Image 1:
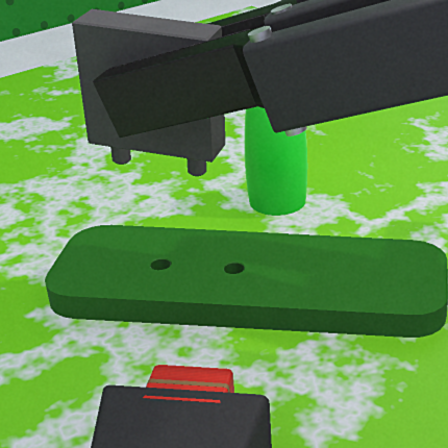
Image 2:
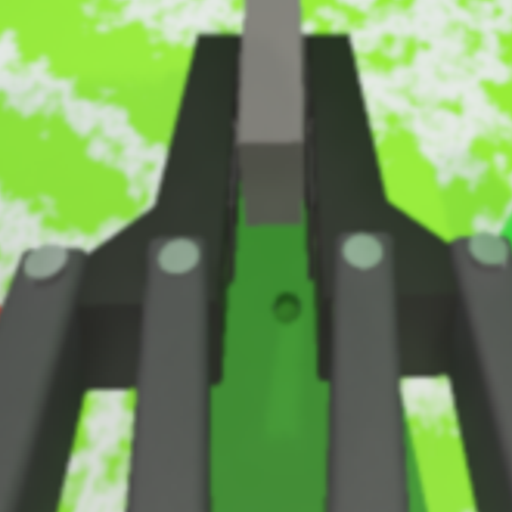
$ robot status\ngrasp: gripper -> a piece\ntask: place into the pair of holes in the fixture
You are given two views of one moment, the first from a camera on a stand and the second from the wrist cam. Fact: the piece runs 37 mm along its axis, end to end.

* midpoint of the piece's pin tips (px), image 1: (159, 167)
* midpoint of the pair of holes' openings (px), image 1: (197, 265)
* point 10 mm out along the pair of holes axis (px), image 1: (194, 234)
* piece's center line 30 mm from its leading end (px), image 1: (149, 52)
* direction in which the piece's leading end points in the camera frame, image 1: [-0.05, 0.82, 0.57]
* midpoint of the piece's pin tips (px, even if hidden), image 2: (275, 149)
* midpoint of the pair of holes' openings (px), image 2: (280, 253)
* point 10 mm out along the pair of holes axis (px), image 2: (280, 232)
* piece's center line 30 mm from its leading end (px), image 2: (272, 65)
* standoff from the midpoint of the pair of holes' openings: 29.3 mm
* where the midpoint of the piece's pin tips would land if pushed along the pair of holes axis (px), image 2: (275, 217)
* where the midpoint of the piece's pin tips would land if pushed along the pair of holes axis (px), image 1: (171, 264)

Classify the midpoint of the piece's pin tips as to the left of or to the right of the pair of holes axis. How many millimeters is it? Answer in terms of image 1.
left, 6.8 mm

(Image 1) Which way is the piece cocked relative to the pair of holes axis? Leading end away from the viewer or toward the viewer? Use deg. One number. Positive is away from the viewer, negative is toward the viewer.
+2

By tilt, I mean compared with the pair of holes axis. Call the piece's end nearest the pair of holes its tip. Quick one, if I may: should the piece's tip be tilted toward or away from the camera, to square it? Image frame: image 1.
Toward

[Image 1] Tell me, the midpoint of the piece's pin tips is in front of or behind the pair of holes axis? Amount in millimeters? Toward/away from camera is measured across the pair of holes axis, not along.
behind, 2.0 mm

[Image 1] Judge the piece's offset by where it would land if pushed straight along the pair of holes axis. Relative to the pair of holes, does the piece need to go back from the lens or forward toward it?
Forward toward the lens, 2.0 mm.

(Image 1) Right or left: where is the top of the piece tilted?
right

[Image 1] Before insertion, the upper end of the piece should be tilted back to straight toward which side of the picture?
Left

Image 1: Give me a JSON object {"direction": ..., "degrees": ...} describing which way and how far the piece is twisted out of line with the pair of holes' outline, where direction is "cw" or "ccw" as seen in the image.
{"direction": "cw", "degrees": 8}

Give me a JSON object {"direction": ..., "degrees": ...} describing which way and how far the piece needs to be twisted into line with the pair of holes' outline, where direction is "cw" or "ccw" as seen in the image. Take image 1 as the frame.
{"direction": "ccw", "degrees": 8}
